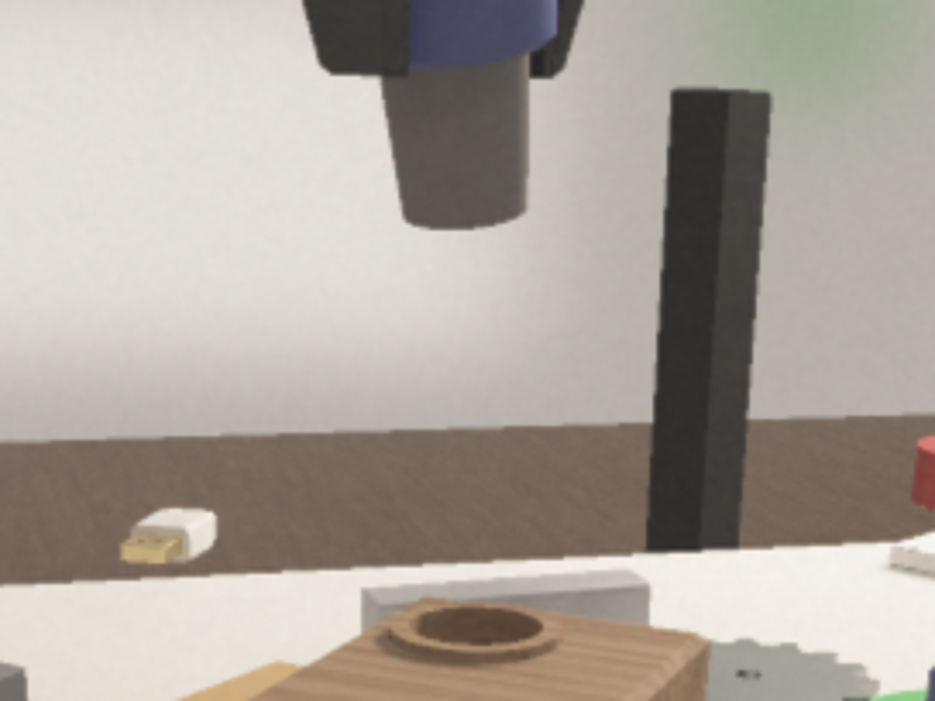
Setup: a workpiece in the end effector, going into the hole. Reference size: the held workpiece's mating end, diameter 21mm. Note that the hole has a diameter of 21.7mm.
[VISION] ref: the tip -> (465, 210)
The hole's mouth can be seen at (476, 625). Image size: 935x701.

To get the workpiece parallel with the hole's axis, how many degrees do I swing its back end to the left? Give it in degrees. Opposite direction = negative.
-5.3
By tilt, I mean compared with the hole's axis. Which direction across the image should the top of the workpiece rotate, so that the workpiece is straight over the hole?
Right
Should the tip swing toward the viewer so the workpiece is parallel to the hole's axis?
Yes
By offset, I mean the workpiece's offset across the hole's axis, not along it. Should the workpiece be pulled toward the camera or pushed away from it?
pushed
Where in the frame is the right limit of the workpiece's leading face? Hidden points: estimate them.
(527, 206)
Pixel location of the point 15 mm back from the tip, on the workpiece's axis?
(456, 103)
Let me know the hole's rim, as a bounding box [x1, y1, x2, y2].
[408, 607, 543, 645]
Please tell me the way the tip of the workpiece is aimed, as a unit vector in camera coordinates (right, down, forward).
[0.07, 0.82, 0.57]
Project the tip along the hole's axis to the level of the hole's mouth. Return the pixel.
(458, 630)
